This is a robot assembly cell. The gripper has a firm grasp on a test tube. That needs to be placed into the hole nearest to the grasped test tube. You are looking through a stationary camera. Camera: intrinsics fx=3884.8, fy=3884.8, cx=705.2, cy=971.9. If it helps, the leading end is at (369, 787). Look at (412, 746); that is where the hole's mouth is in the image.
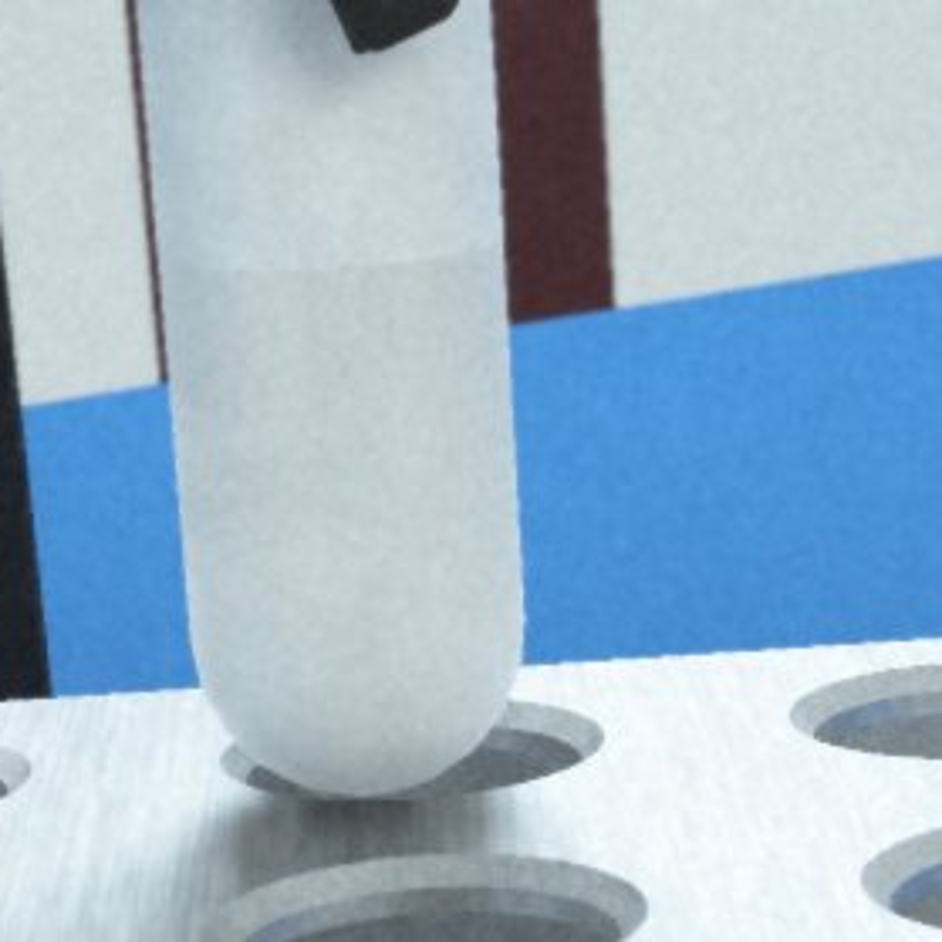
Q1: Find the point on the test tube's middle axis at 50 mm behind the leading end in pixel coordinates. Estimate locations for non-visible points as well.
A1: (323, 139)
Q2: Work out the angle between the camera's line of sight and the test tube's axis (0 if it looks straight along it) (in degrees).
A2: 75°
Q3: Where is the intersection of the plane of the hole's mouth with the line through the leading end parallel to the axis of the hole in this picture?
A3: (369, 789)
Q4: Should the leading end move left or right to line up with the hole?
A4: Right
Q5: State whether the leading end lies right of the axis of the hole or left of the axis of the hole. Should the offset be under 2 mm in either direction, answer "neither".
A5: Left
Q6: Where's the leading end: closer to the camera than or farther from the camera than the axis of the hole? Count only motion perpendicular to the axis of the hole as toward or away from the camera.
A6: Closer
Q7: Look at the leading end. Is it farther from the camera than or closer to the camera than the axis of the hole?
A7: Closer
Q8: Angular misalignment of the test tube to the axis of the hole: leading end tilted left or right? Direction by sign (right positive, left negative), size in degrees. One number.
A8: 0
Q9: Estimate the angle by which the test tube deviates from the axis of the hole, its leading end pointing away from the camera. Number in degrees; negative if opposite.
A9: 0
